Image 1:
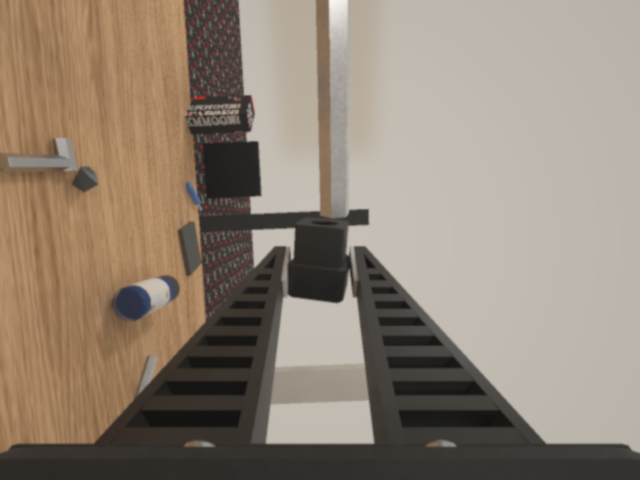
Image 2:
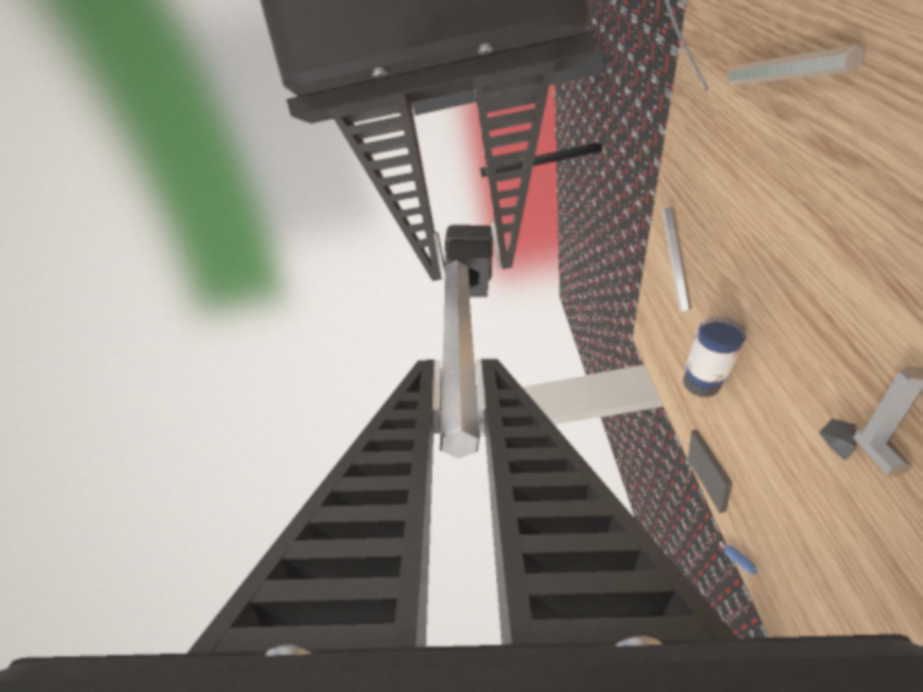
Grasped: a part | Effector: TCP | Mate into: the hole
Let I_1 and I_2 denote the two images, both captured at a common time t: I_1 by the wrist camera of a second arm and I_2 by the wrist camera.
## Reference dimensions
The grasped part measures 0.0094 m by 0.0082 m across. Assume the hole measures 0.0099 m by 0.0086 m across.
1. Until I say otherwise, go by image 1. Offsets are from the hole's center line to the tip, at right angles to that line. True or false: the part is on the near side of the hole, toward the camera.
True
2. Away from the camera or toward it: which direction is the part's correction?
Away from the camera.
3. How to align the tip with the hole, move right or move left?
Left
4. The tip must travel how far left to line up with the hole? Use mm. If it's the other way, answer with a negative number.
3
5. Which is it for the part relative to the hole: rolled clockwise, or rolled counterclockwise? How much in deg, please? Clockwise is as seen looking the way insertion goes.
Clockwise, 5°
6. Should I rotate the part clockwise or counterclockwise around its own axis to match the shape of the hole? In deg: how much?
Counterclockwise, 5°
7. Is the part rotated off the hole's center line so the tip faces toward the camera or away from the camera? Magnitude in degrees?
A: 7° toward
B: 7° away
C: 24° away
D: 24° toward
B
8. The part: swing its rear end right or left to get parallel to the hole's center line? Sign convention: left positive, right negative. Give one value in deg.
-5
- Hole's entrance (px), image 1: [323, 222]
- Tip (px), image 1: [334, 215]
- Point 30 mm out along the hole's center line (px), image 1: [330, 128]
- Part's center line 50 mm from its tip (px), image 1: [333, 31]
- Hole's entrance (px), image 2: [467, 278]
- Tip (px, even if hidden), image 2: [455, 271]
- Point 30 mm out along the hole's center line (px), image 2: [464, 329]
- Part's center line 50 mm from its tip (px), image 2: [457, 349]
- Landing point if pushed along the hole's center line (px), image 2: [456, 267]
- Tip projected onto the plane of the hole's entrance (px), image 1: [333, 226]
